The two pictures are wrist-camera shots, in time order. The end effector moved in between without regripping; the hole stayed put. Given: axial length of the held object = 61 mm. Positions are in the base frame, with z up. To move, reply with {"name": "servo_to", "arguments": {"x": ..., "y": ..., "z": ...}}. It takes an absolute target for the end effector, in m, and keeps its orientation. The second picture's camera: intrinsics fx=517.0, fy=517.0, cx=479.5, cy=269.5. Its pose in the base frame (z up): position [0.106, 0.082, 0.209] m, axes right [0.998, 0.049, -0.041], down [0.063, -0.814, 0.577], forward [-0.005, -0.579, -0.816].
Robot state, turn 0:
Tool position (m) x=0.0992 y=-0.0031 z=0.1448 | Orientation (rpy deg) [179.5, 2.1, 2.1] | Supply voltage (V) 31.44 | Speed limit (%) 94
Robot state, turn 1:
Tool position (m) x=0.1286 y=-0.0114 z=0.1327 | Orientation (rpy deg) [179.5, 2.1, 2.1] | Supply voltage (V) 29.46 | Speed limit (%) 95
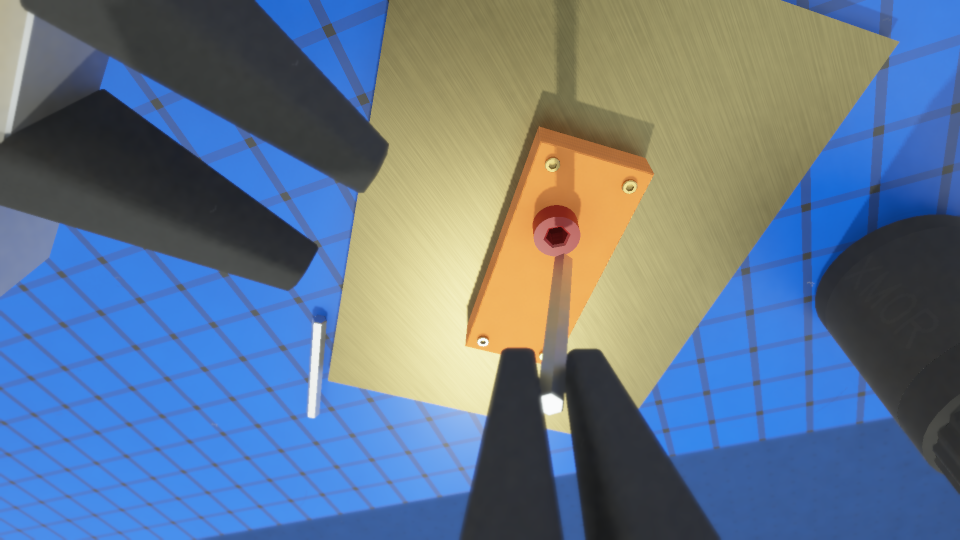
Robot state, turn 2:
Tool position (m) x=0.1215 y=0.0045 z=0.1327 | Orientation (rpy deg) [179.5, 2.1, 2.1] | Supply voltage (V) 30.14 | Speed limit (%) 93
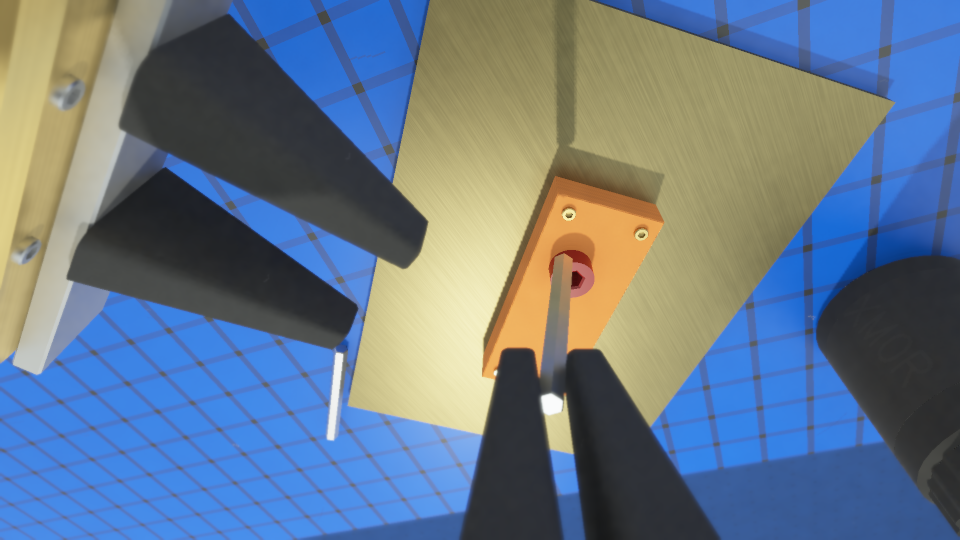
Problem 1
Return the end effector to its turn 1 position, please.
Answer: {"name": "servo_to", "arguments": {"x": 0.1286, "y": -0.0114, "z": 0.1327}}
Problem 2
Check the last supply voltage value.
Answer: 30.14 V
